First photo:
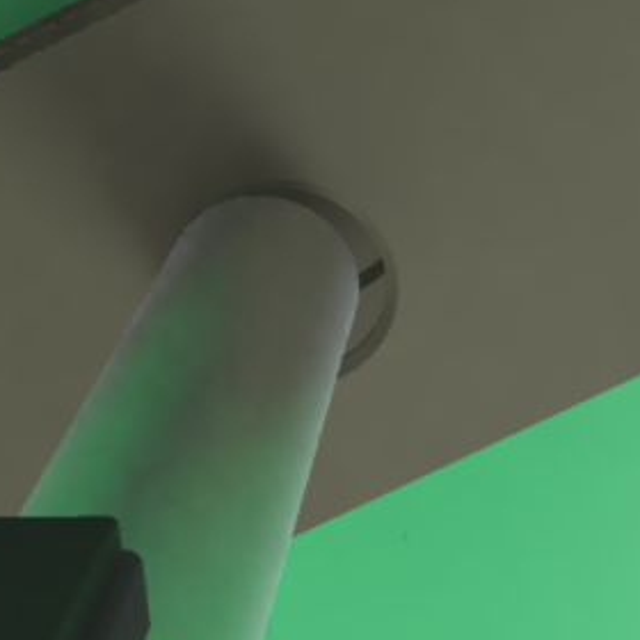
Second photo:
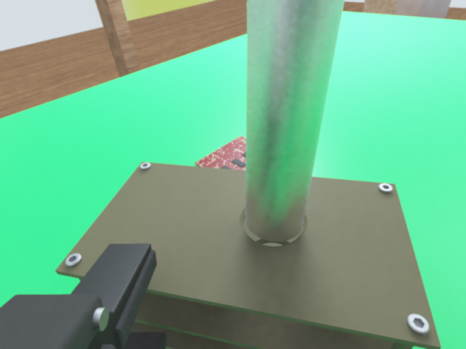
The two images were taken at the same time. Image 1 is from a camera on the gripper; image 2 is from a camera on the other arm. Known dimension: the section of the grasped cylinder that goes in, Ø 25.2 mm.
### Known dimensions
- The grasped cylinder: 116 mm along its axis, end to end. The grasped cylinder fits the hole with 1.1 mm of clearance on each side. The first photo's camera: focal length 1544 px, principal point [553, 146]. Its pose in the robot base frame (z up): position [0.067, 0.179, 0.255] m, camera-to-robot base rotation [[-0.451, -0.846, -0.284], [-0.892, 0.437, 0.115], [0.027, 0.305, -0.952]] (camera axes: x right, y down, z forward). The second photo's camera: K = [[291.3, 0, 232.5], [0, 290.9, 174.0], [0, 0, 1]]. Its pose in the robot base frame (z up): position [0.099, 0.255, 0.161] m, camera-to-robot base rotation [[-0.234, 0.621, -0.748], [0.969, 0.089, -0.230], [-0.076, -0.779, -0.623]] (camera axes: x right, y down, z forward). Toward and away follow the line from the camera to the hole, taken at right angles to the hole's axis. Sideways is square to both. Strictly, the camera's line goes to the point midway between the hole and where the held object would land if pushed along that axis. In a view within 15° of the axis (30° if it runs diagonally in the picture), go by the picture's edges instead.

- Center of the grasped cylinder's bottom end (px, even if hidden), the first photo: [267, 277]
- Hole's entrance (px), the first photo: [284, 287]
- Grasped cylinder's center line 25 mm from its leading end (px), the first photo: [229, 366]
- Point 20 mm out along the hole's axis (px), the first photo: [262, 350]
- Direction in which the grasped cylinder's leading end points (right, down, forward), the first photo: [0.01, -0.35, 0.94]
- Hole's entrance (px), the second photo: [272, 220]
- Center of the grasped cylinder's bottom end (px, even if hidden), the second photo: [273, 222]
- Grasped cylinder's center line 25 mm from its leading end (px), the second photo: [277, 178]
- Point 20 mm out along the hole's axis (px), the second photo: [273, 187]
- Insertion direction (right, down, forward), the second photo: [0.08, 0.78, 0.62]
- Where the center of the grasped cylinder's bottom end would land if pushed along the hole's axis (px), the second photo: [273, 225]
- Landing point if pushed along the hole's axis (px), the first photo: [269, 271]

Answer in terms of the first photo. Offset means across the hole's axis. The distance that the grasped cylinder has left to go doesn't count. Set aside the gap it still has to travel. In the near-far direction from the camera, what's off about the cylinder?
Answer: It's too near the camera.

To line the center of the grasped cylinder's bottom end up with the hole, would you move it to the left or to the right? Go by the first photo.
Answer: Right

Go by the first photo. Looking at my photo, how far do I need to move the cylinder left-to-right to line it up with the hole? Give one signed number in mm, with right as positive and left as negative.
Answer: +2.7 mm

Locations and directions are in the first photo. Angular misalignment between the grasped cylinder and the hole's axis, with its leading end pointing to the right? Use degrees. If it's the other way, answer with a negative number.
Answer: +1

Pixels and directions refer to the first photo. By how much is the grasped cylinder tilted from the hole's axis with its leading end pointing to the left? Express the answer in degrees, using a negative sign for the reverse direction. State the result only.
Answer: -1

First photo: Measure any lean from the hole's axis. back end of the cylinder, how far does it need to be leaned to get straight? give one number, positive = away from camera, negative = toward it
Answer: -3°

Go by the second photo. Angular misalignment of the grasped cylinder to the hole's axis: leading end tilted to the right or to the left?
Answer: Left
